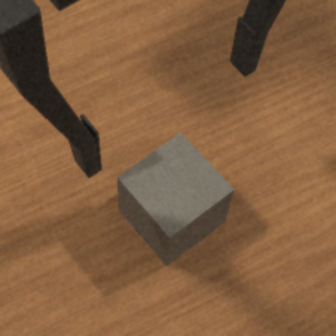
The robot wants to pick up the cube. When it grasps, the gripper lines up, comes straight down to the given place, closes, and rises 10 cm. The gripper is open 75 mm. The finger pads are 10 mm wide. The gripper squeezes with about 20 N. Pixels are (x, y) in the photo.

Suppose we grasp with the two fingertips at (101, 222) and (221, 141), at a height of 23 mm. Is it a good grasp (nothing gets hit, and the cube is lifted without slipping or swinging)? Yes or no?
Yes
